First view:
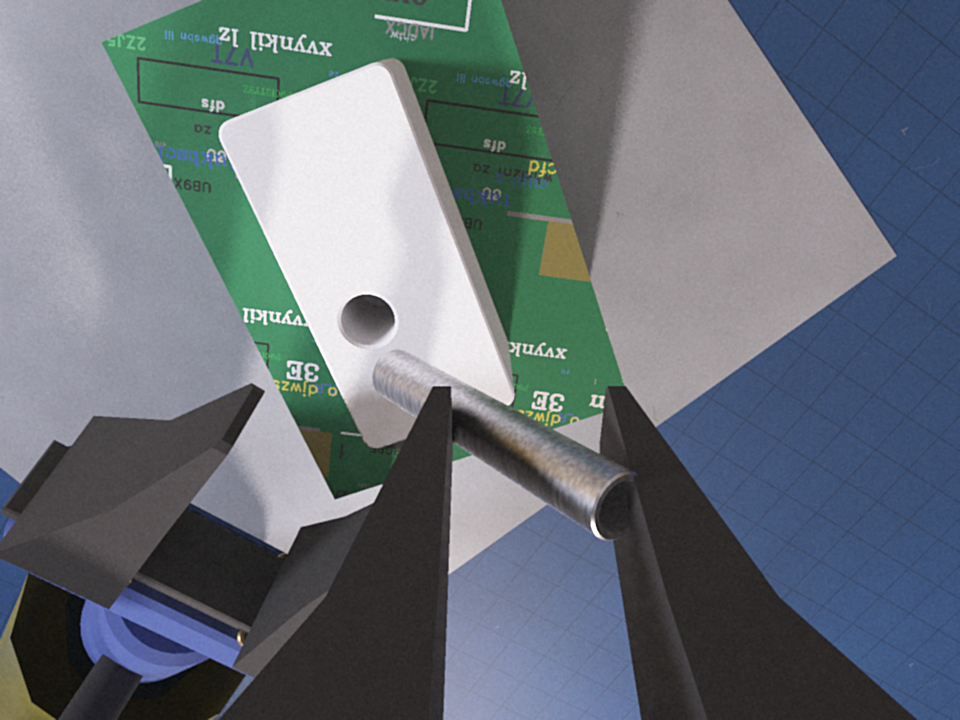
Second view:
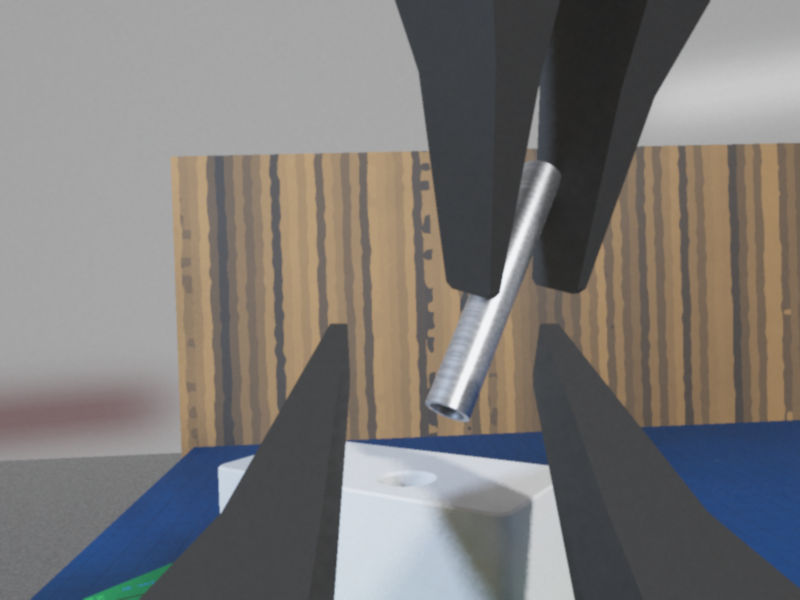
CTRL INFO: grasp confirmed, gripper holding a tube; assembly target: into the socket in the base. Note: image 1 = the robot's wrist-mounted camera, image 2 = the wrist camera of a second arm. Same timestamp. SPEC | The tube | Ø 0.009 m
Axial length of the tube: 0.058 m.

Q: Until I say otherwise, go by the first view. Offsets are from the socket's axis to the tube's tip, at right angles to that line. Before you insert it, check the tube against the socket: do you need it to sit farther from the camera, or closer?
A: Closer
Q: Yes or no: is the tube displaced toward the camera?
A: No
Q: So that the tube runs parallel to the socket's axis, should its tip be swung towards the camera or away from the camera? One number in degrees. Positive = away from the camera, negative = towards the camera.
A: -15
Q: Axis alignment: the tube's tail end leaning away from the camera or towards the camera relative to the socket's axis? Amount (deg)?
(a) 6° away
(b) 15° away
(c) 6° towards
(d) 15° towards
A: d
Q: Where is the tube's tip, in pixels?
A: (394, 373)
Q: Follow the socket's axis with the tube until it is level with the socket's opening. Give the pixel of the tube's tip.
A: (400, 347)
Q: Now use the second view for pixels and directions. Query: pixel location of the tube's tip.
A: (447, 411)
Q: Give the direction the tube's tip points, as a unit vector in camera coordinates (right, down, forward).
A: [-0.38, 0.85, -0.36]
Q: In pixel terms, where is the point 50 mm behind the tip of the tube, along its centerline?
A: (530, 200)
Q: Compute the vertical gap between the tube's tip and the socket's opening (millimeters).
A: 13 mm
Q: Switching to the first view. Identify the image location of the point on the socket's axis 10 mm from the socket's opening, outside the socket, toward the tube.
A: (360, 339)
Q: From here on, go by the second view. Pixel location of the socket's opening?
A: (406, 478)
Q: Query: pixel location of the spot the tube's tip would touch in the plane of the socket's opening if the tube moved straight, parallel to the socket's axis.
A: (449, 478)
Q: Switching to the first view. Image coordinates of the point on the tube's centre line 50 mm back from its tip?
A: (579, 482)
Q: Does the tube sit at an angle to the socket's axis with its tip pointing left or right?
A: left
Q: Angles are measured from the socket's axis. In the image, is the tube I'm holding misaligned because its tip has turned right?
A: No
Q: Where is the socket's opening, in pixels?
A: (367, 321)
